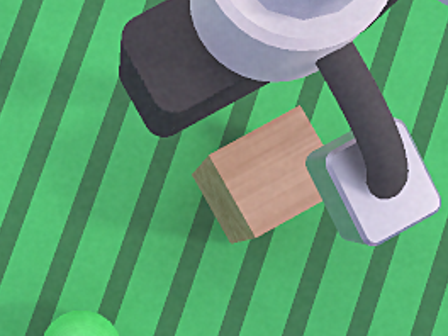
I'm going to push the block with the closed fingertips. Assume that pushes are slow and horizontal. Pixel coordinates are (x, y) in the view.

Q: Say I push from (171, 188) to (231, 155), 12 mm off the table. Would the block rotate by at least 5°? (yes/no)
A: yes

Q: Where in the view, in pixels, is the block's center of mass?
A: (262, 180)

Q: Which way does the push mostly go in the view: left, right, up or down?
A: right
